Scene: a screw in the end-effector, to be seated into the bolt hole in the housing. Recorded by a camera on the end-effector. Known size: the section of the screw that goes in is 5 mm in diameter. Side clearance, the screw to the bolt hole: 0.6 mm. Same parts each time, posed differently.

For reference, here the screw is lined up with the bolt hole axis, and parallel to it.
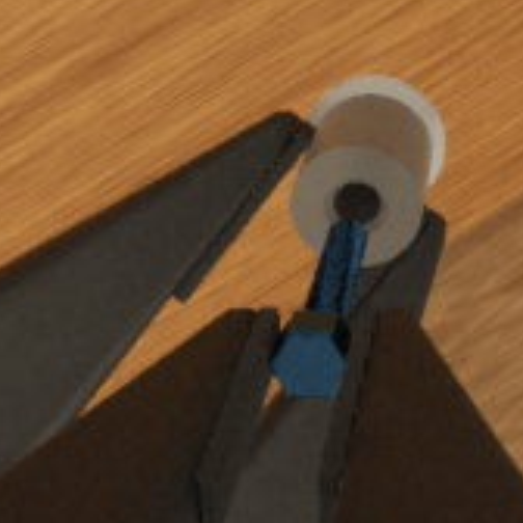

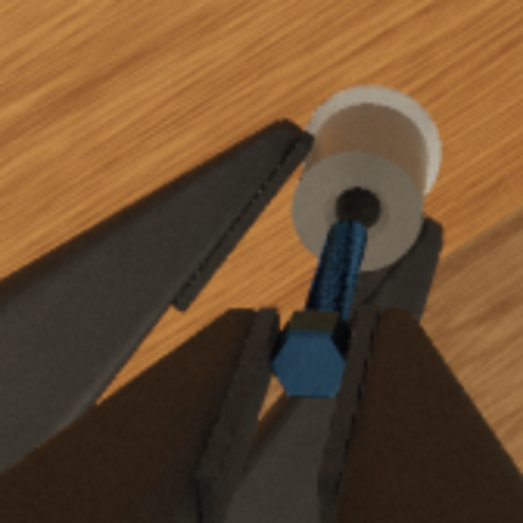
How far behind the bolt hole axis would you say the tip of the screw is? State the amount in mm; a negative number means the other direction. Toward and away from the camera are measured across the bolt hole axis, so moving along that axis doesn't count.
-1.5
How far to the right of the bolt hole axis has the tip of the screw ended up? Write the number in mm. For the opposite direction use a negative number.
-0.4

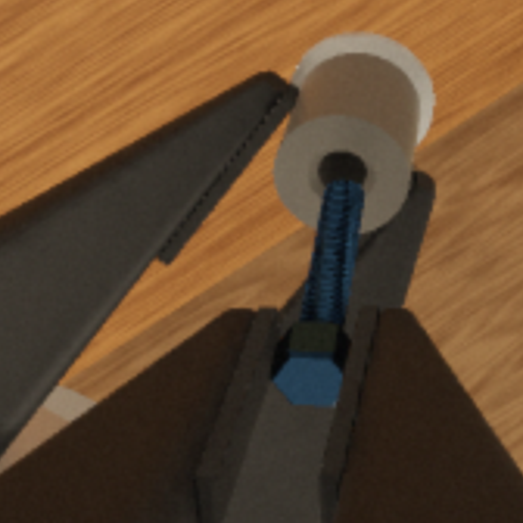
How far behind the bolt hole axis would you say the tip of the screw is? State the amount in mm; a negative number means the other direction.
-1.0
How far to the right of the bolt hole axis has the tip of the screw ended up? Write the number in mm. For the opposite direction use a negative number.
0.9

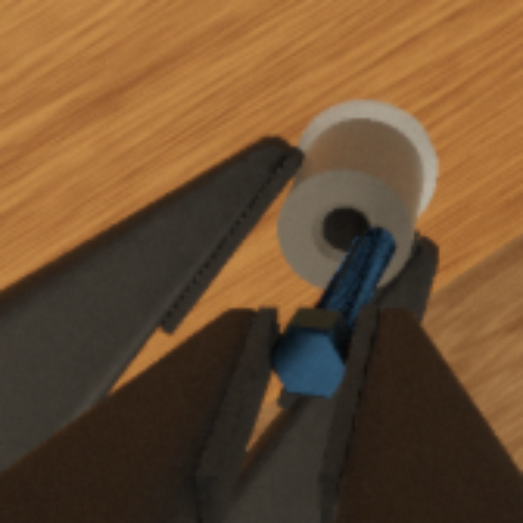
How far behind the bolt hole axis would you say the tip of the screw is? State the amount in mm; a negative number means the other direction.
-1.4
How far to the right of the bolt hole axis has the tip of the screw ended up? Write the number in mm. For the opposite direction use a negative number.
4.1
